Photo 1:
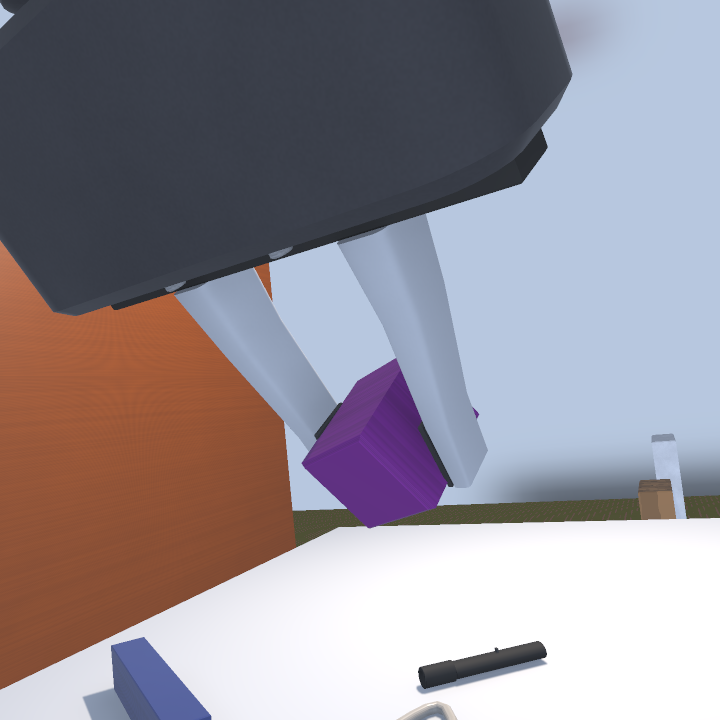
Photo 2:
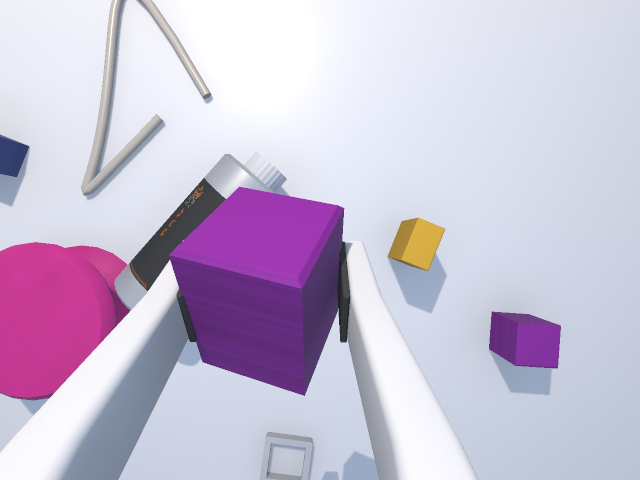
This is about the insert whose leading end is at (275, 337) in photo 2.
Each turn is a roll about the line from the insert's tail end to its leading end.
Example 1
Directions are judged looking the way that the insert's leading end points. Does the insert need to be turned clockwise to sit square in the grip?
no
